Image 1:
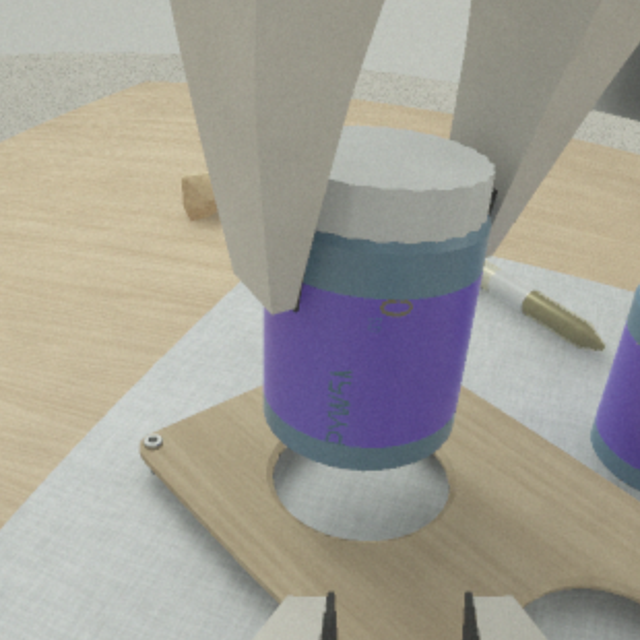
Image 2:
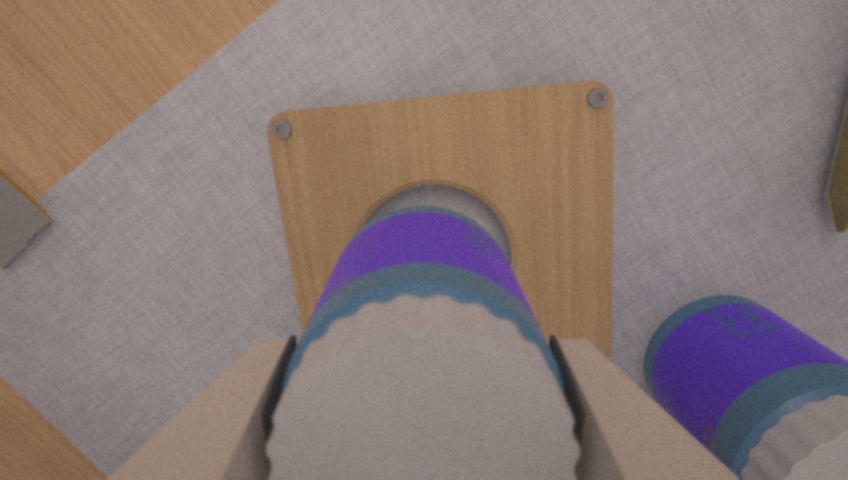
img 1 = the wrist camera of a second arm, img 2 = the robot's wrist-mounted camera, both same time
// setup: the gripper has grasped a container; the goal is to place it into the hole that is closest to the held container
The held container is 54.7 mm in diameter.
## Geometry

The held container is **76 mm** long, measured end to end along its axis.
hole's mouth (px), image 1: (362, 472)
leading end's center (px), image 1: (358, 412)
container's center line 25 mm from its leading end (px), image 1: (365, 338)
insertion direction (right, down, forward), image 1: [-0.10, 0.76, 0.64]
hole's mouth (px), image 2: (433, 263)
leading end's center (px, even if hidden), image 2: (422, 290)
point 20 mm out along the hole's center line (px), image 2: (434, 284)
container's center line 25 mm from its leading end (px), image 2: (422, 327)
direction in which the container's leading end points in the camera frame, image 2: [0.01, -0.28, 0.96]
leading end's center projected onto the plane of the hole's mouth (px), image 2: (422, 263)
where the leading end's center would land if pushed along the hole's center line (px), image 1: (352, 477)
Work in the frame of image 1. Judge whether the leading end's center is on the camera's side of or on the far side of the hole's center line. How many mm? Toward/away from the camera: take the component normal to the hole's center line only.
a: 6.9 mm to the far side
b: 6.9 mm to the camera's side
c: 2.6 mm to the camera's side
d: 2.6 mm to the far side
c
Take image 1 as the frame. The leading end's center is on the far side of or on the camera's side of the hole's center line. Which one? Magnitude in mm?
2.6 mm to the camera's side
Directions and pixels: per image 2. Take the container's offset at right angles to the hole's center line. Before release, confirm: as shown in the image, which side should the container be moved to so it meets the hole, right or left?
Right
